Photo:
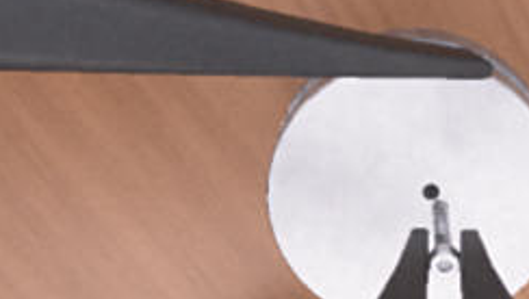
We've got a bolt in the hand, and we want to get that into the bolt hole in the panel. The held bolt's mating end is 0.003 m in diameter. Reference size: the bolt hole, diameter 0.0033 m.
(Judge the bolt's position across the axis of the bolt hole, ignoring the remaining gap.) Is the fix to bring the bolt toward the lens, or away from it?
Away from the lens, 1 mm.
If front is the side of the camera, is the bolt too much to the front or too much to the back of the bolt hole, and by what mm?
Too much to the front, 1 mm.
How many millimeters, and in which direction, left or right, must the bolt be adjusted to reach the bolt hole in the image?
1 mm, left
